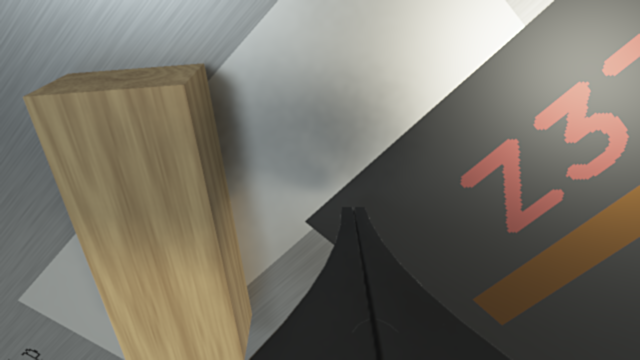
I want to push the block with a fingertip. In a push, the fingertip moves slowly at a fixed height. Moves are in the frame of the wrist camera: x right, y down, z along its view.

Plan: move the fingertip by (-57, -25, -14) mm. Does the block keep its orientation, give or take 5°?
No.

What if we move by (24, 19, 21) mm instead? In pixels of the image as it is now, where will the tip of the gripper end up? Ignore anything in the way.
(428, 273)
